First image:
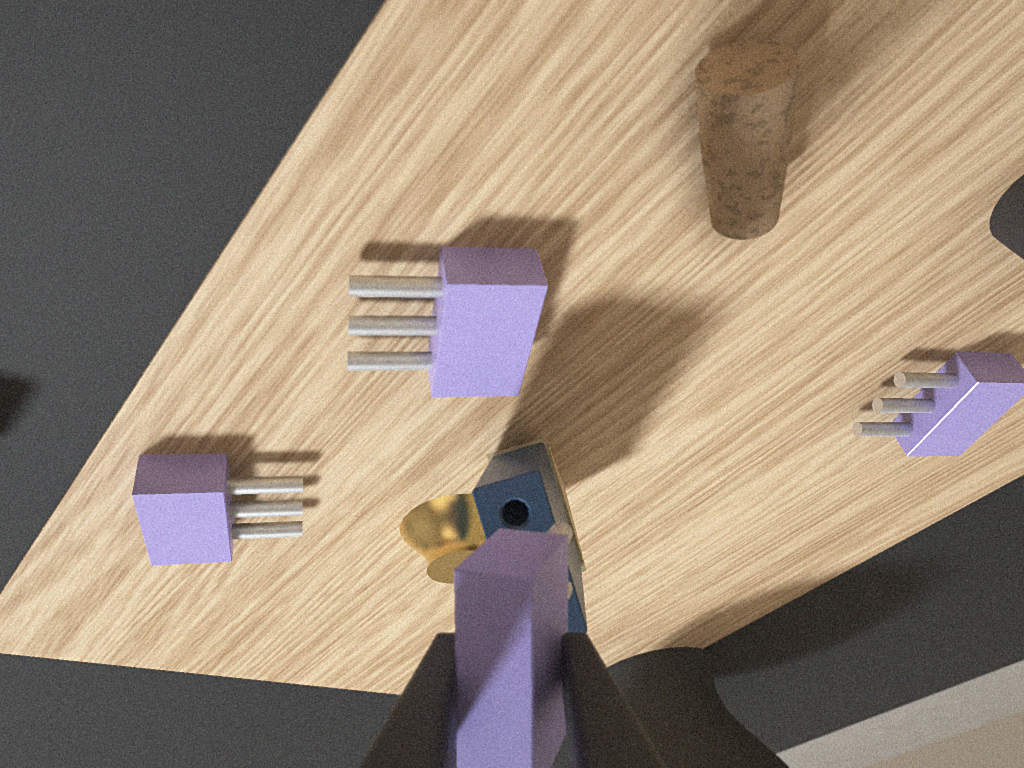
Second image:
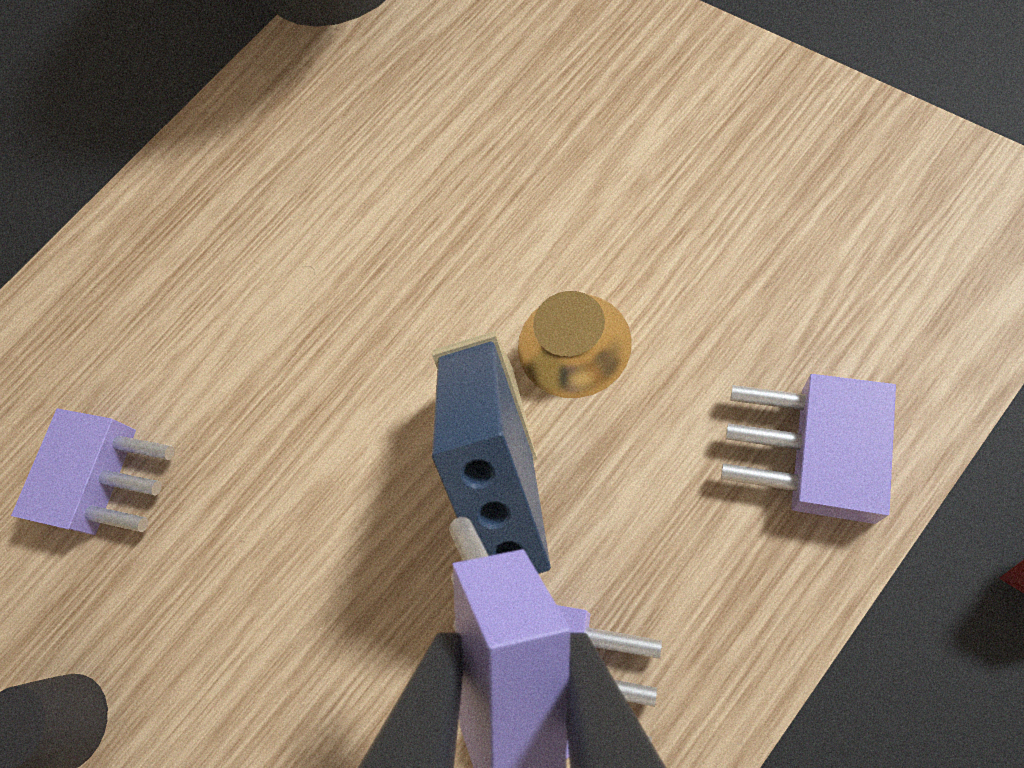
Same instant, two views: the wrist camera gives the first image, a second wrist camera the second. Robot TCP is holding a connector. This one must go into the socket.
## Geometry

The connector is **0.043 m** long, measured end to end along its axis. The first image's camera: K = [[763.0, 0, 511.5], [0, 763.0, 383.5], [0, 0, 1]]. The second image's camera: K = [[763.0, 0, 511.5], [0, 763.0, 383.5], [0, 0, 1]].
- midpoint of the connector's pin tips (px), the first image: (561, 588)
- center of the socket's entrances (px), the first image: (529, 561)
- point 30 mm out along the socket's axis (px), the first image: (524, 604)
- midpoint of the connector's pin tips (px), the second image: (462, 576)
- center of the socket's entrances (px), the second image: (493, 515)
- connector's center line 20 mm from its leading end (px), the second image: (489, 638)
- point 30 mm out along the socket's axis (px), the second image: (499, 603)
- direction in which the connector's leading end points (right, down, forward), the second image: [-0.31, -0.35, 0.88]
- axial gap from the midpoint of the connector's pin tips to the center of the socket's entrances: 20.8 mm
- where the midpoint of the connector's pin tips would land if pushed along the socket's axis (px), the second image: (461, 517)
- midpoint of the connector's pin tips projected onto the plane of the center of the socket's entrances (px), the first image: (561, 560)
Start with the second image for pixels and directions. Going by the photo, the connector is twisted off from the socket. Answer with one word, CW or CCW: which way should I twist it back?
CCW
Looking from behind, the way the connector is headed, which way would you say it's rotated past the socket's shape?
Clockwise.
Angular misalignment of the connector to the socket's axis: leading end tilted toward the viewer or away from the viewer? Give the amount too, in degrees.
4° away
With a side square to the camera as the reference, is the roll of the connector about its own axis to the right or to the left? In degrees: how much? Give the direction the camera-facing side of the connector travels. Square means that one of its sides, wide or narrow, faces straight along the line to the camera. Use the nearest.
18° right
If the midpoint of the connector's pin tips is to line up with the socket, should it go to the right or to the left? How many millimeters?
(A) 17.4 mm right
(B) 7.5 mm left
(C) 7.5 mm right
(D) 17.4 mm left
C
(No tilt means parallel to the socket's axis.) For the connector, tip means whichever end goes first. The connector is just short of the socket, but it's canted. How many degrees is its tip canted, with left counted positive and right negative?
+15°
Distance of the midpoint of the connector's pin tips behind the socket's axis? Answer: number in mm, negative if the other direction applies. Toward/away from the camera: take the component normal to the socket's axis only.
0.3
